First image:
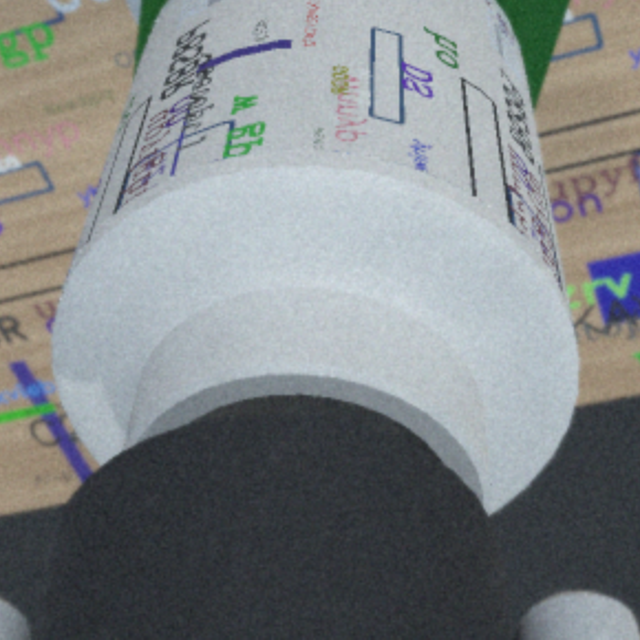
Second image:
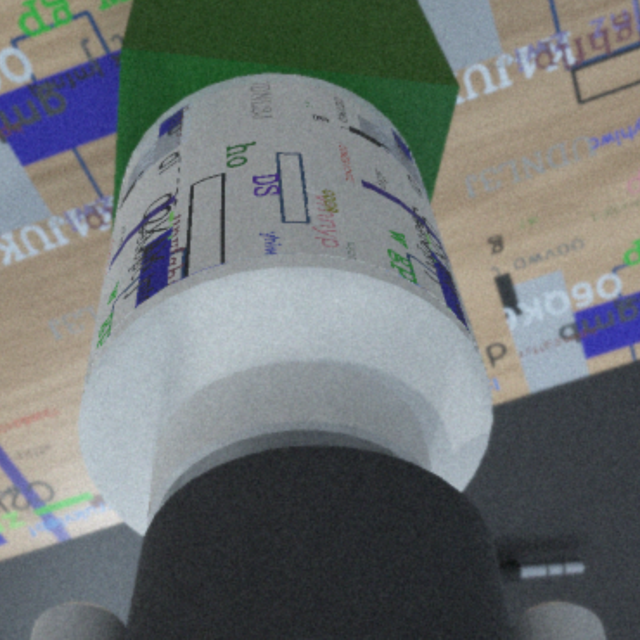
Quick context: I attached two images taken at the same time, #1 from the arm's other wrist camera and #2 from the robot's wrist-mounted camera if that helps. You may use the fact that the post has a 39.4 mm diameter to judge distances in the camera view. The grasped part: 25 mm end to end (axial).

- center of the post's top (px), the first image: [302, 505]
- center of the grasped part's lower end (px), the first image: [273, 570]
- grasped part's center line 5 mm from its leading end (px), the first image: [273, 613]
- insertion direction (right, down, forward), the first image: [0.08, -0.53, 0.84]
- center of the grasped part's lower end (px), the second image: [318, 571]
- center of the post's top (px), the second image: [295, 533]
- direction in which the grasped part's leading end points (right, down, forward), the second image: [0.00, -0.53, 0.84]
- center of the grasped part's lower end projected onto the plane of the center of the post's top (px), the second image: [313, 525]
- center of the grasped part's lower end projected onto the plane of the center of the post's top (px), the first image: [279, 512]
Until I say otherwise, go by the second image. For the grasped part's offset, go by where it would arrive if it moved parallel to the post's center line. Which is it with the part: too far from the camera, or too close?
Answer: Too close to the camera, 1.1 mm.
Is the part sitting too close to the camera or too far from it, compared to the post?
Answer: Too close
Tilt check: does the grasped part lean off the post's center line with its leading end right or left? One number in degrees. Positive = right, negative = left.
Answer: 4.4
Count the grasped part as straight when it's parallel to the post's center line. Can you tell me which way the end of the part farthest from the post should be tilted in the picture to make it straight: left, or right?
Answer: Right
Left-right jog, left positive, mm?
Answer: 2.5 mm
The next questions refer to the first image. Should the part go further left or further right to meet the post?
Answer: right
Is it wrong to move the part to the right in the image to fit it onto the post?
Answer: No
